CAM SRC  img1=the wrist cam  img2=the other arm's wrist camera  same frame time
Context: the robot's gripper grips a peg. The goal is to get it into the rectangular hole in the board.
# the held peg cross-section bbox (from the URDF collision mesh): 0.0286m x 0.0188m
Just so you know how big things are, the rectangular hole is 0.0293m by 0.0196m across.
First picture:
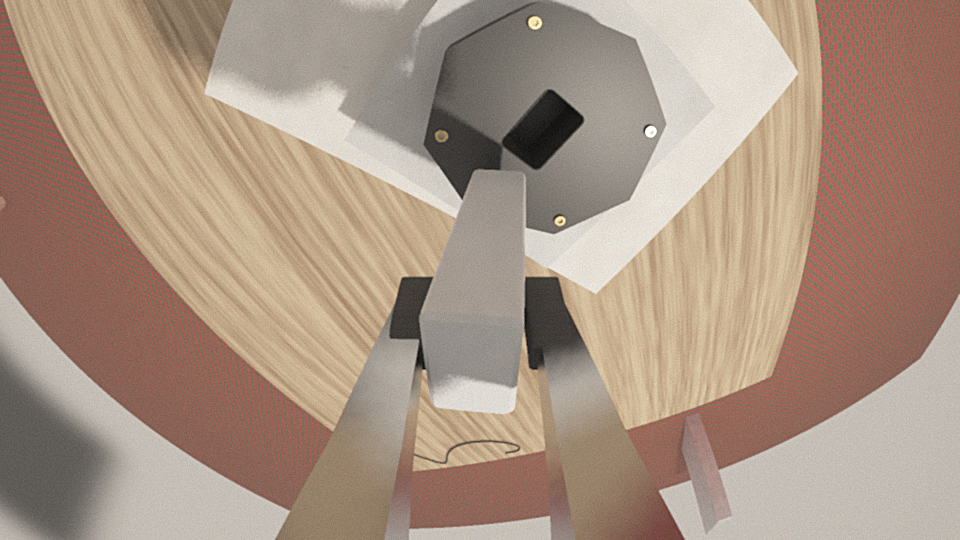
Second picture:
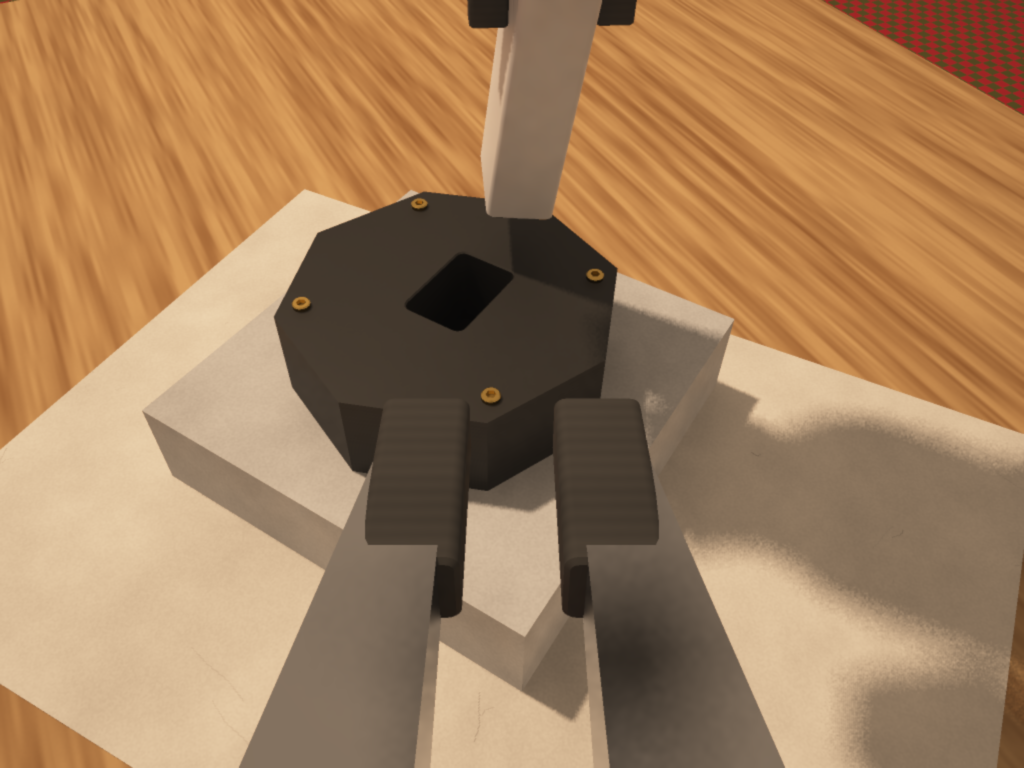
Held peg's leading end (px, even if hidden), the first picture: [498, 205]
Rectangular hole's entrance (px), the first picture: [543, 131]
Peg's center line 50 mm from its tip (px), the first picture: [485, 282]
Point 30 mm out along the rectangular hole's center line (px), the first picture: [557, 160]
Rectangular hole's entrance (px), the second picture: [460, 289]
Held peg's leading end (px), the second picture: [514, 187]
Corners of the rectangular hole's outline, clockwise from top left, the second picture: [402, 306], [461, 250], [517, 273], [460, 332]
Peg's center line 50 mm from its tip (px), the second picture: [543, 28]
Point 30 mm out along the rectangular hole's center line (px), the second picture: [457, 202]
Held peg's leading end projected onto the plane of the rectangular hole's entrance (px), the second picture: [514, 234]
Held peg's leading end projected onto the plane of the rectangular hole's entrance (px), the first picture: [496, 185]
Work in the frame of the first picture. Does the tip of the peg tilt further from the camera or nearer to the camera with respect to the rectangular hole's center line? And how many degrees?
Further, 7°
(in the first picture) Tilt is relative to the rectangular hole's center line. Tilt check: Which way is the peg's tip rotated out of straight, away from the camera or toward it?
The tip is rotated 7° away from the camera.
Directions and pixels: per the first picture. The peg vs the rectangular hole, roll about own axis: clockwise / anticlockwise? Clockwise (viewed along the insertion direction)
Anticlockwise
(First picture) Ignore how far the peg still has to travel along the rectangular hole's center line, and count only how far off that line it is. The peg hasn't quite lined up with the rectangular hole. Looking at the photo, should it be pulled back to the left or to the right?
It should be pulled back to the right.
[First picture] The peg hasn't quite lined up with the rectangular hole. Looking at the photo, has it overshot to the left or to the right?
It has overshot to the left.
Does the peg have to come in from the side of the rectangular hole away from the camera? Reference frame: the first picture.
Yes
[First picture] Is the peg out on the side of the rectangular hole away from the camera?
Yes
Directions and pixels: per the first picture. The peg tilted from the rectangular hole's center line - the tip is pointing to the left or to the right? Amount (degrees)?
Right, 5°
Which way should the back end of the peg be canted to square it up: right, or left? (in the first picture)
It should be canted right.
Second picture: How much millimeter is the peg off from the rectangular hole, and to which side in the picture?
15.8 mm to the right
